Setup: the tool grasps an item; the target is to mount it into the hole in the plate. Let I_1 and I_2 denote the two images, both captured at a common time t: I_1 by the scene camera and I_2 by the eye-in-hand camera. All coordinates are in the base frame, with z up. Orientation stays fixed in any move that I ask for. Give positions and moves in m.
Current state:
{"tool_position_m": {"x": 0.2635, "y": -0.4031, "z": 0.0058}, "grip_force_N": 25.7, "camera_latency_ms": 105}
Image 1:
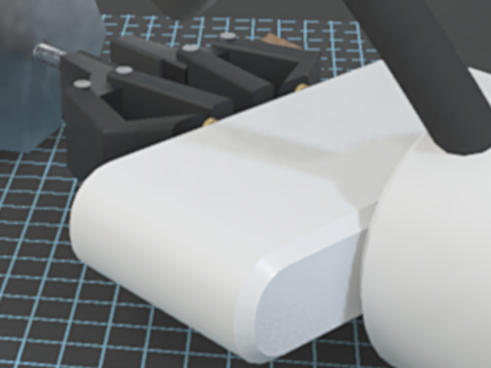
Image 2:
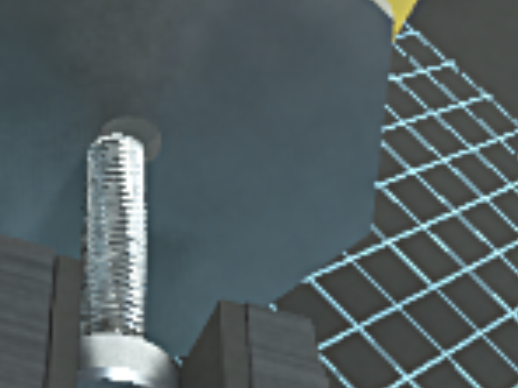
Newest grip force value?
25.7 N
